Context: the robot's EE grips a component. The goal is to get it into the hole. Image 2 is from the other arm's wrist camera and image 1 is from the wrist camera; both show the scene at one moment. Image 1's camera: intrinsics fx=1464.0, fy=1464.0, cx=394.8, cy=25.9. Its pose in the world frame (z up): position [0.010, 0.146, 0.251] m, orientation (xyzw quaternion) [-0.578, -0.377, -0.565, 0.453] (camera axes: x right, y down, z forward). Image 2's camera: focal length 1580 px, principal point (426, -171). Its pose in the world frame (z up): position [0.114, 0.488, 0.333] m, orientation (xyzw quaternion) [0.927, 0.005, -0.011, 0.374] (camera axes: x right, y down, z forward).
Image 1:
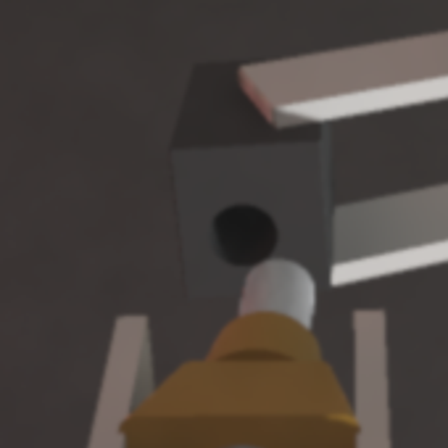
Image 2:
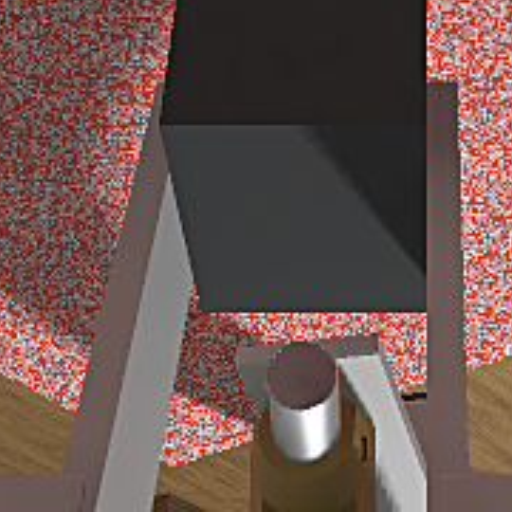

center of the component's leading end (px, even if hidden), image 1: (279, 289)
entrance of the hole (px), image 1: (243, 235)
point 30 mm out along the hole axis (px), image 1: (226, 344)
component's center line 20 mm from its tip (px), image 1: (264, 372)
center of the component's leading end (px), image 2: (302, 376)
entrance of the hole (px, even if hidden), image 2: (339, 210)
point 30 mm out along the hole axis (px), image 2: (348, 334)
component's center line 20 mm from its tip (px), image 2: (307, 438)
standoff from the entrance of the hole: 27 mm
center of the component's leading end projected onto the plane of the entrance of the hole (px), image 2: (287, 267)
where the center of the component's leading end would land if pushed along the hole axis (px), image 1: (288, 199)
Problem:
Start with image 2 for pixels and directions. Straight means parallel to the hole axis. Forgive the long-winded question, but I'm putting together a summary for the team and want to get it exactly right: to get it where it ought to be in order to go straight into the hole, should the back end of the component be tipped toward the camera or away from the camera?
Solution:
Toward
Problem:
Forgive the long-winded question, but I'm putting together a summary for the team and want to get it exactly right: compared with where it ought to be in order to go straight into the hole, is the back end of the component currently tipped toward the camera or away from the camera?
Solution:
Away
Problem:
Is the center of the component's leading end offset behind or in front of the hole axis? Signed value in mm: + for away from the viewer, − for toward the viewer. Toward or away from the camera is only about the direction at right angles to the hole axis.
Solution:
-6
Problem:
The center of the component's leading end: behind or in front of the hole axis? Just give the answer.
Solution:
in front
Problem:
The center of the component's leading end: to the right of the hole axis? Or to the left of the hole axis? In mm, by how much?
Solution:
left, 6 mm
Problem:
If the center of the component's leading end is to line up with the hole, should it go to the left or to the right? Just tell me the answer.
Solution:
right
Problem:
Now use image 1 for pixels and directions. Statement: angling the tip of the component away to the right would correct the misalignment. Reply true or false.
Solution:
false
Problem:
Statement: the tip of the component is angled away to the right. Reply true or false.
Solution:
true
